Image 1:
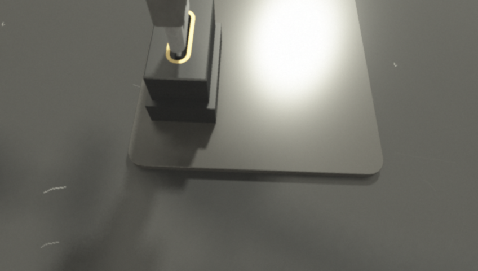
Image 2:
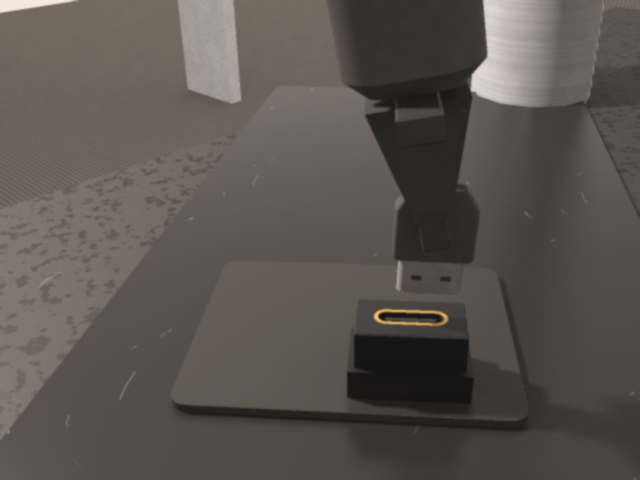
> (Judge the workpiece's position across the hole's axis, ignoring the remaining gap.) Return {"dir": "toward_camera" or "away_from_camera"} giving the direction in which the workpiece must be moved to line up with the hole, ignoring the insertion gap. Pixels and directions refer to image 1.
{"dir": "away_from_camera"}
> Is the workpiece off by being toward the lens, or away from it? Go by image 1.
Toward the lens, 5 mm.
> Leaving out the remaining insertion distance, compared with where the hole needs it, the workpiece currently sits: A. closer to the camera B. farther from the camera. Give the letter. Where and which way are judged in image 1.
A
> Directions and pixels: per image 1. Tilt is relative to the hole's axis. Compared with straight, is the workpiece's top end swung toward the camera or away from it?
The top end is swung toward the camera.
